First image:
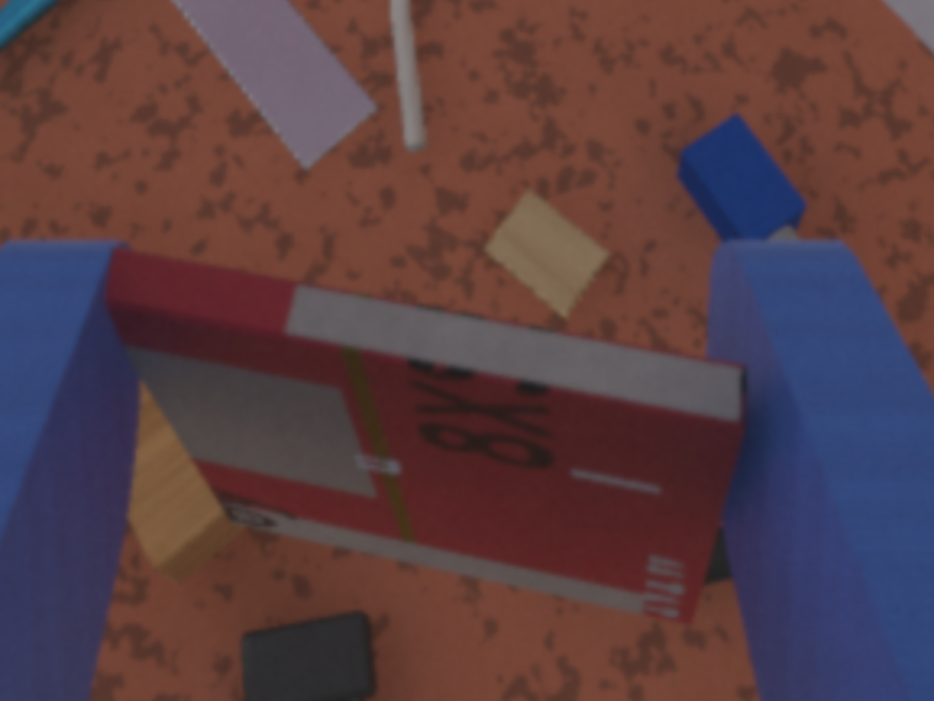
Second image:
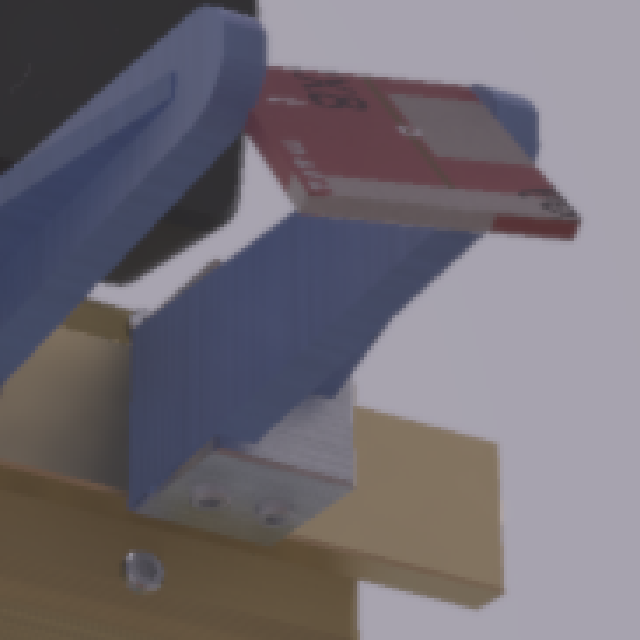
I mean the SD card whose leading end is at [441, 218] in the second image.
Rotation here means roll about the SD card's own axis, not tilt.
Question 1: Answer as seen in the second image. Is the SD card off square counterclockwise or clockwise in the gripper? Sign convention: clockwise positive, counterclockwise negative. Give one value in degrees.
-11
